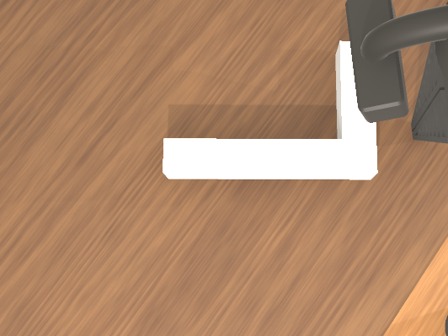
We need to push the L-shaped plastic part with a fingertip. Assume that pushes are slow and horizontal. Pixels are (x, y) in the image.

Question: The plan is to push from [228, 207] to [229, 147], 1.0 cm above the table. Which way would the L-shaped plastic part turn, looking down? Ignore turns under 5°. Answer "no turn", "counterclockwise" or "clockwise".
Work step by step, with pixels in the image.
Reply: In the image, it goes mostly up.
The center of mass is at [298, 138].
The push's line passes left of the center of mass.
Pushing up, left of the center of mass, turns it clockwise.
Answer: clockwise
